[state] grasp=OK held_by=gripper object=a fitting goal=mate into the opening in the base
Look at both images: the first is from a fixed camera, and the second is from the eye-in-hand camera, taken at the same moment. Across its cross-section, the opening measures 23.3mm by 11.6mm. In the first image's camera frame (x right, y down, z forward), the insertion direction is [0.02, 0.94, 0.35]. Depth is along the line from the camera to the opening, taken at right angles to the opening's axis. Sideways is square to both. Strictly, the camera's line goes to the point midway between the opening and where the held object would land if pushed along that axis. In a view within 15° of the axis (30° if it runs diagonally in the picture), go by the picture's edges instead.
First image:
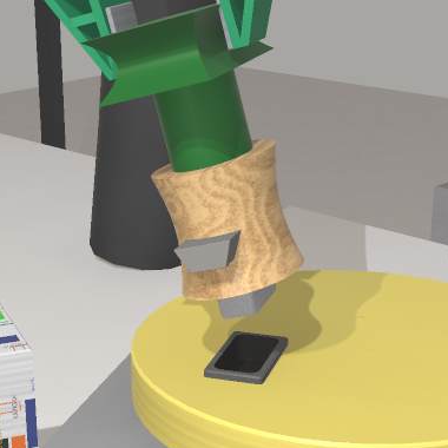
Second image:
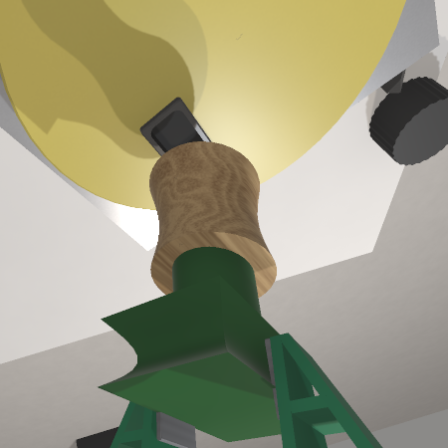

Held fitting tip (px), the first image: (250, 304)
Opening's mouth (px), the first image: (247, 352)
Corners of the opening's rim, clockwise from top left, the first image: (237, 333), (281, 338), (257, 374), (211, 368)
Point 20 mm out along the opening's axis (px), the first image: (247, 278)
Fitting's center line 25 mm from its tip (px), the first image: (225, 206)
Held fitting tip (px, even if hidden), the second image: (202, 172)
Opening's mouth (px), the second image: (183, 145)
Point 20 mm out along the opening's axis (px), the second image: (203, 183)
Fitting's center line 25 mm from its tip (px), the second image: (209, 238)
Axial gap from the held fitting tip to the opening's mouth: 13.9 mm
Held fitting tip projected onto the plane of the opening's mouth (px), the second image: (188, 146)
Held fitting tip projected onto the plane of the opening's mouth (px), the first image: (249, 356)

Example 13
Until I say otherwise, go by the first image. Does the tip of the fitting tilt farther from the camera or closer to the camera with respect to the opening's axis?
Closer

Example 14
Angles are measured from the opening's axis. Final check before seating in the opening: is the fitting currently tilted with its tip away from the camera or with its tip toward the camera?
It is tilted with its tip 6° toward the camera.

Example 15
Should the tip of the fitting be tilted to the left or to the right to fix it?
The tip should be tilted to the left.

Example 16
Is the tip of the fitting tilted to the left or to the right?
The tip is tilted to the right.

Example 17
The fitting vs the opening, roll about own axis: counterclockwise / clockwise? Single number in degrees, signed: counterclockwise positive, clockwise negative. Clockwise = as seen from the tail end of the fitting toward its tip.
1

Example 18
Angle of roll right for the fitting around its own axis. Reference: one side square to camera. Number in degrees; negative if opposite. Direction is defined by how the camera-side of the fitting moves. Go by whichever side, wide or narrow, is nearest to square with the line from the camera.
-19

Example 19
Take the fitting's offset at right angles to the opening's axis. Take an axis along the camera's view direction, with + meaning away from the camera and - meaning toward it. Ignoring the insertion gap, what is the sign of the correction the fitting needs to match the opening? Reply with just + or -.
+

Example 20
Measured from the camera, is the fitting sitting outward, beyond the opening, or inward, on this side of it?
Inward

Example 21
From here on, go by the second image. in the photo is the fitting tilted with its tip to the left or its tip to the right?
right

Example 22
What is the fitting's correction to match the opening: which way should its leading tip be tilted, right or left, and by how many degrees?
Left, 16 degrees
